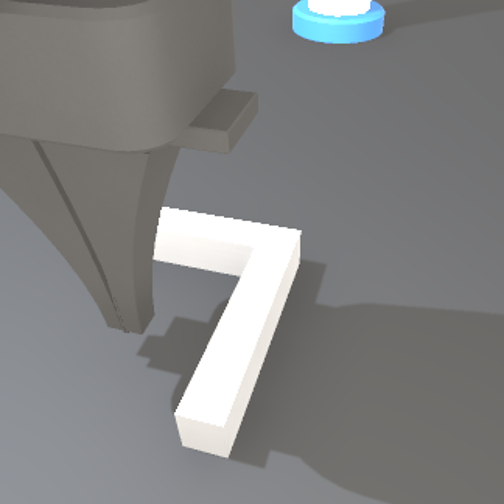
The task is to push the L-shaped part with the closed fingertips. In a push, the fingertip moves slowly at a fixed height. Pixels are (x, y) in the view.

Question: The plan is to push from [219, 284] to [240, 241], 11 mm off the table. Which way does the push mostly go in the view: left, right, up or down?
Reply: up

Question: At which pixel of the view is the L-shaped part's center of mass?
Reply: [219, 283]

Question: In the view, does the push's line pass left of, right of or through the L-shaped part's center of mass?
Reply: Through it

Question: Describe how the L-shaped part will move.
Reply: It slides along with almost no turn.
